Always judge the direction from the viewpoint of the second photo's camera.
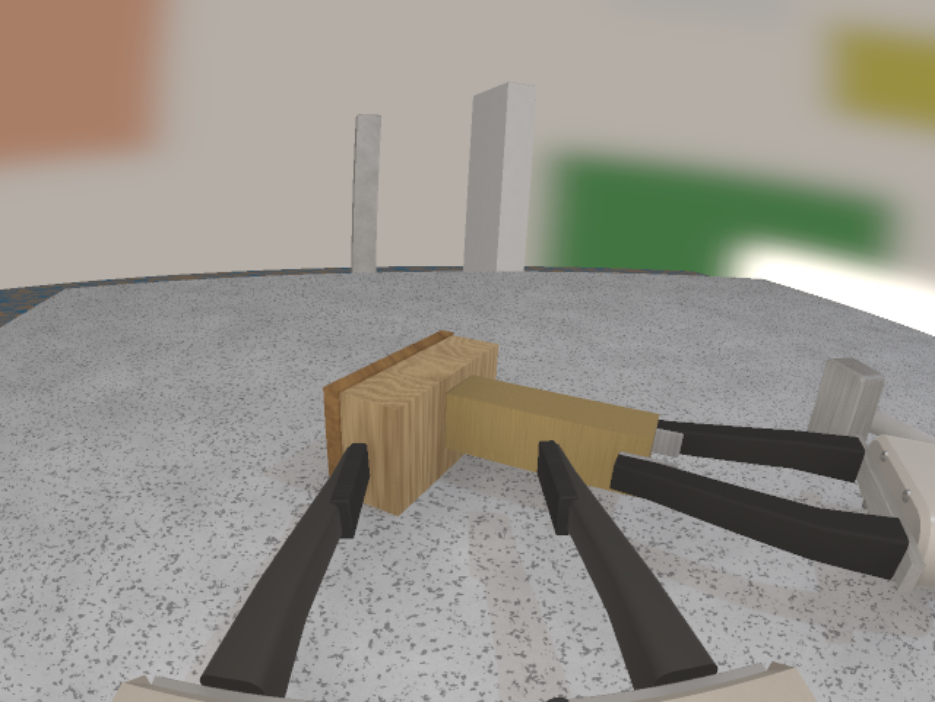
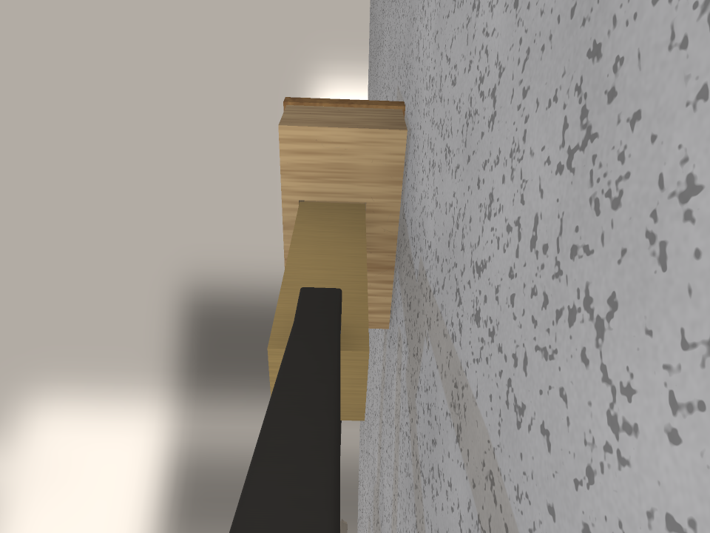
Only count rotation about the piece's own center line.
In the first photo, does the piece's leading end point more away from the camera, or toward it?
away
